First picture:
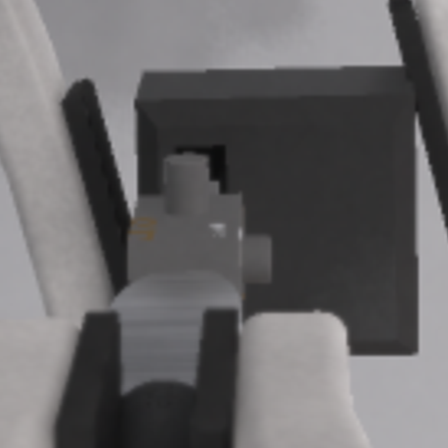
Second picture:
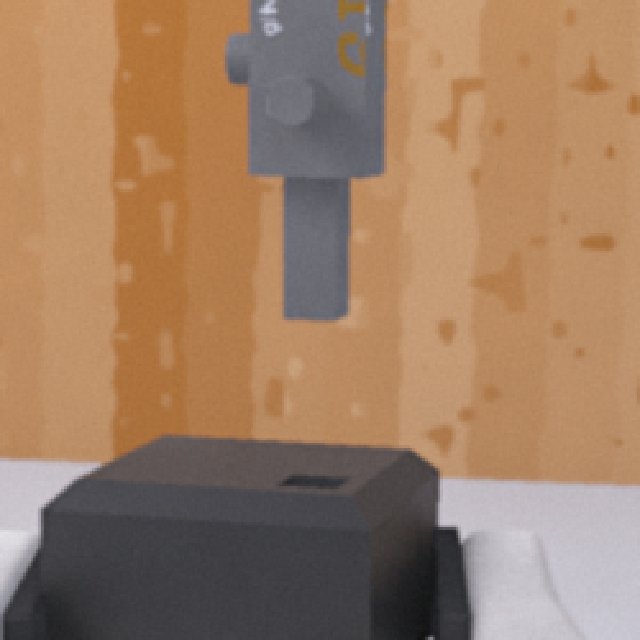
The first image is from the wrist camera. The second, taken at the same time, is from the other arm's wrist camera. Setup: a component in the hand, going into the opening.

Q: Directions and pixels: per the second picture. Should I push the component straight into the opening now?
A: Yes. It's lined up and straight, so push it straight in.
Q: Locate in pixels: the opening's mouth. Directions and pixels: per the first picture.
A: (201, 171)
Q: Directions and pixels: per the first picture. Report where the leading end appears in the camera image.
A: (196, 203)
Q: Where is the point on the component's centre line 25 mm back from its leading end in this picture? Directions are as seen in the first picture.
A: (184, 278)
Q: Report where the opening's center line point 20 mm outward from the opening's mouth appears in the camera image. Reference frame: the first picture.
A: (193, 223)
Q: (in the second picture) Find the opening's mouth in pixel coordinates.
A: (314, 481)
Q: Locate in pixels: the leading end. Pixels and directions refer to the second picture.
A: (316, 317)
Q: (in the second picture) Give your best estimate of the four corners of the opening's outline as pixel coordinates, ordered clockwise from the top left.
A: (276, 485), (293, 474), (351, 478), (336, 489)
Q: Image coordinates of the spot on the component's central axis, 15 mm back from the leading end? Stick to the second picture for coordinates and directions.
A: (318, 120)
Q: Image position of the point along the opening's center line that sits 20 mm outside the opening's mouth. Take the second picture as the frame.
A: (317, 224)
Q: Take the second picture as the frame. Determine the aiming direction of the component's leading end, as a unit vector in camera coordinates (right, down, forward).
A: [-0.02, 0.99, 0.17]
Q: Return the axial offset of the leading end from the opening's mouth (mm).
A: 13
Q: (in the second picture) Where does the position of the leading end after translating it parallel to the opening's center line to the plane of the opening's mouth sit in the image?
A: (314, 481)
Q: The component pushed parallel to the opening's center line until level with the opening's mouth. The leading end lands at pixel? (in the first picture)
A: (201, 171)
